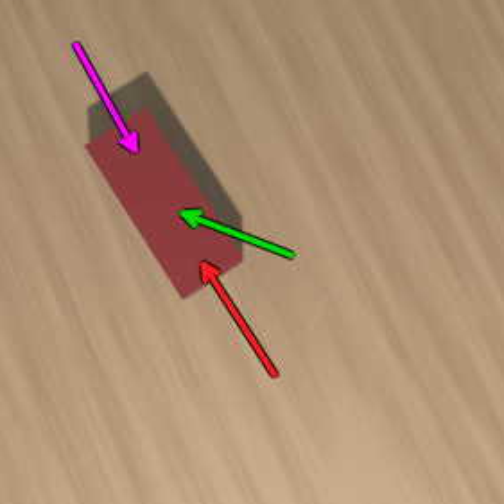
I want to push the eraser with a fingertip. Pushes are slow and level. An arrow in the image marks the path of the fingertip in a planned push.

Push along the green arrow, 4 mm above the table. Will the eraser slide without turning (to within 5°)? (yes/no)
no
